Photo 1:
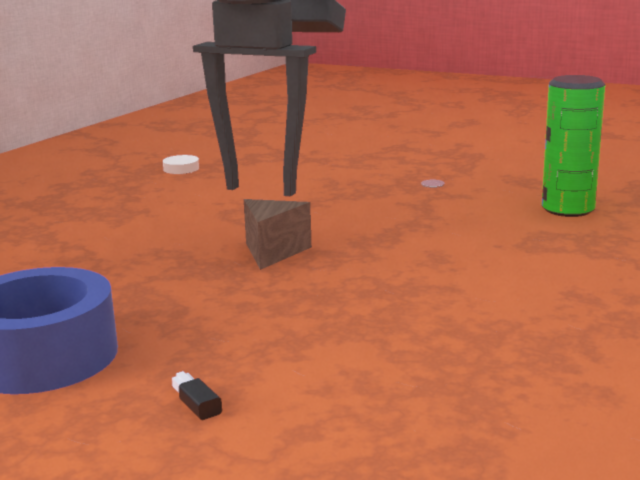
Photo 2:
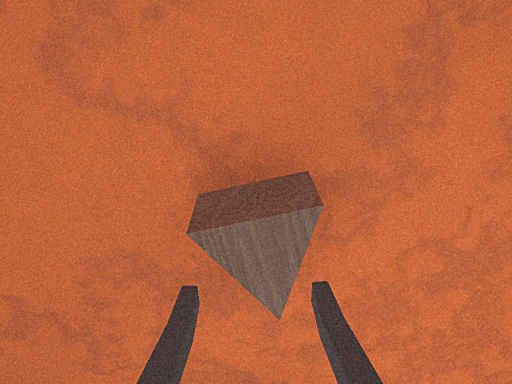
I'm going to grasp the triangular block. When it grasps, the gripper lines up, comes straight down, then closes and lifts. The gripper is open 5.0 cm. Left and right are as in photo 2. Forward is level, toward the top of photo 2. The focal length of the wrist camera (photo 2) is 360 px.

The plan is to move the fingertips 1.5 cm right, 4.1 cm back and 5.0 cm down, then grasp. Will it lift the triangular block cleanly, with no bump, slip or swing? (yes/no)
no

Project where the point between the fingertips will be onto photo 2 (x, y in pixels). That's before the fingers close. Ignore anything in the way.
[277, 293]
